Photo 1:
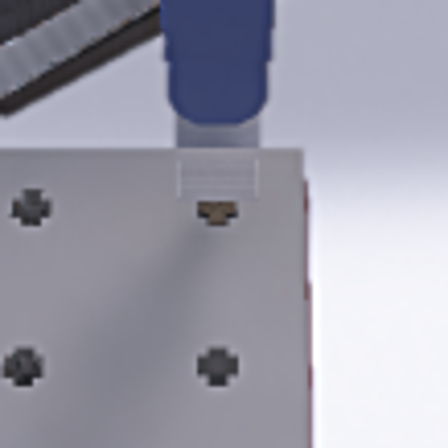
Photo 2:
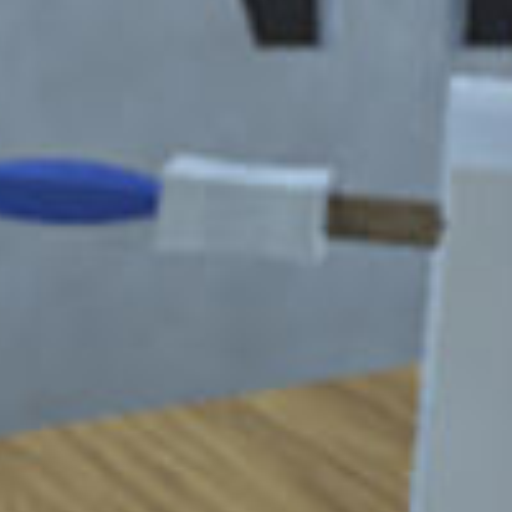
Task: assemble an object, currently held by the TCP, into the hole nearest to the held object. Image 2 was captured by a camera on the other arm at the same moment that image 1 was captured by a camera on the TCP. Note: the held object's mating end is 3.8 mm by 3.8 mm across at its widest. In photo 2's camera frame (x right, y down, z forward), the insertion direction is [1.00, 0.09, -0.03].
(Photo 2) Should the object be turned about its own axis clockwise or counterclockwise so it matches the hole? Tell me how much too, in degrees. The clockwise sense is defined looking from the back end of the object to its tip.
Hard to tell from this view: somewhere between 22 degrees clockwise and 6 degrees counterclockwise. I'd look again from closer, or from another side.
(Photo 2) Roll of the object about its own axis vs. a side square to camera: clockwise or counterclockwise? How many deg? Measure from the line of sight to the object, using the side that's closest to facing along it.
Unclear from this view: somewhere between 52 degrees clockwise and 4 degrees counterclockwise. I'd look again from closer, or from another side.
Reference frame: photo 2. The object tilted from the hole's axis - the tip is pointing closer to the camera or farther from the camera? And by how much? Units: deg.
0 degrees
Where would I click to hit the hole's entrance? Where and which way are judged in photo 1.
[217, 207]
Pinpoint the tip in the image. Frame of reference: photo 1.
[217, 207]
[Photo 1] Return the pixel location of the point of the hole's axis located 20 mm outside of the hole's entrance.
[216, 134]
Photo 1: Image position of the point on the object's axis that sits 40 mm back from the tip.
[217, 45]
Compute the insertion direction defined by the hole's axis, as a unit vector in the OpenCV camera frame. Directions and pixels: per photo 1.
[0.01, 0.43, 0.90]
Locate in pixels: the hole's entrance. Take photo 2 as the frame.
[443, 225]
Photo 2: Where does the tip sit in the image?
[442, 226]
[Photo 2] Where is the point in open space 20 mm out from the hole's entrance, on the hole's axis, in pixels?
[219, 204]
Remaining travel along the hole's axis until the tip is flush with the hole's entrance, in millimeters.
0.2 mm
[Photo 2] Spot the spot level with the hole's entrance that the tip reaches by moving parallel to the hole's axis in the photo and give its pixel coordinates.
[443, 226]
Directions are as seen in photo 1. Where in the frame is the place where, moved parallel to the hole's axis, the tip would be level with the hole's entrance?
[217, 207]
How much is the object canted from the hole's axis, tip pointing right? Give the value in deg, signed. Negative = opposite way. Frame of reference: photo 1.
0
